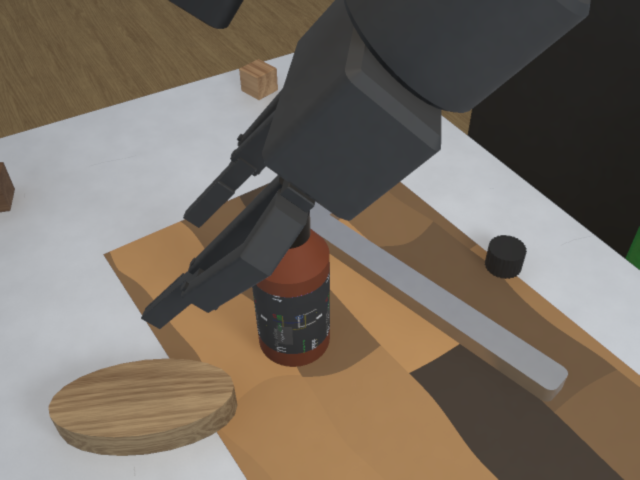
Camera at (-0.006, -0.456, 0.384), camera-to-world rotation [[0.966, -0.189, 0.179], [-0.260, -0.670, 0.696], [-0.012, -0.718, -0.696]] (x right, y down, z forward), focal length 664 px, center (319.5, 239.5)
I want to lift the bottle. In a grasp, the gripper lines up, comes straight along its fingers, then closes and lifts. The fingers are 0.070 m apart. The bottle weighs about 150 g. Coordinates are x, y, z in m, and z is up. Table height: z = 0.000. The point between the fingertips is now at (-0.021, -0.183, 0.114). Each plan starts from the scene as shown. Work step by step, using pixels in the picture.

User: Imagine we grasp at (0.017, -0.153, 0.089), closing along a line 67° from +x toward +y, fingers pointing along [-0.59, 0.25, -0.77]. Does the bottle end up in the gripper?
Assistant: Open fingertips: (223, 288) and (247, 210)
Their height above the table: 0.089 m
Way in: clear.
The fingers overlap it by 0.048 m from their tips.
Width at the pads: 0.026 m
Once gripped, the pads press on it about 15° from head-on.
Weight: about 150 g
Center of mass: (291, 289)
The pads can hold that.
Answer: Yes.

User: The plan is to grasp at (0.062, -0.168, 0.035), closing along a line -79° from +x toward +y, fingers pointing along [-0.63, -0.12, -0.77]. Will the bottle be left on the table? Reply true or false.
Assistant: Open fingertips: (291, 272) and (335, 342)
Their height above the table: 0.035 m
Way in: clear.
The fingers overlap it by 0.027 m from their tips.
Width at the pads: 0.046 m
Once gripped, the pads press on it about 25° from head-on.
Weight: about 150 g
Center of mass: (291, 289)
The pads can hold that.
Answer: false

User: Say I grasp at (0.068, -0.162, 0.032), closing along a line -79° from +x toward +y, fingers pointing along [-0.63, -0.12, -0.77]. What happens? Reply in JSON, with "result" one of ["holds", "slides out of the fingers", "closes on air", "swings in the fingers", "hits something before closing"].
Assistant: Open fingertips: (296, 267) and (340, 336)
Their height above the table: 0.032 m
Way in: clear.
The fingers overlap it by 0.017 m from their tips.
They meet a corner or a slope.
That's too steep for friction to hold.
Answer: {"result": "slides out of the fingers"}
